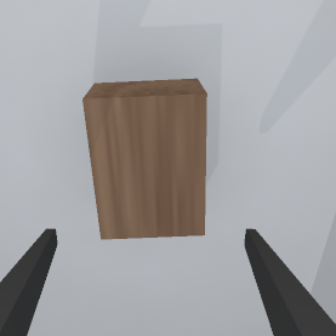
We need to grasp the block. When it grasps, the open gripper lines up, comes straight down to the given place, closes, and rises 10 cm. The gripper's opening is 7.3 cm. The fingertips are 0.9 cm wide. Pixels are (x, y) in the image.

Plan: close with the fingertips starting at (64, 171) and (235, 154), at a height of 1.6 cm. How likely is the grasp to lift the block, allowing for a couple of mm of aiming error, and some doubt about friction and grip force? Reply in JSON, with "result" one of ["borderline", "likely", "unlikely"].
{"result": "likely"}
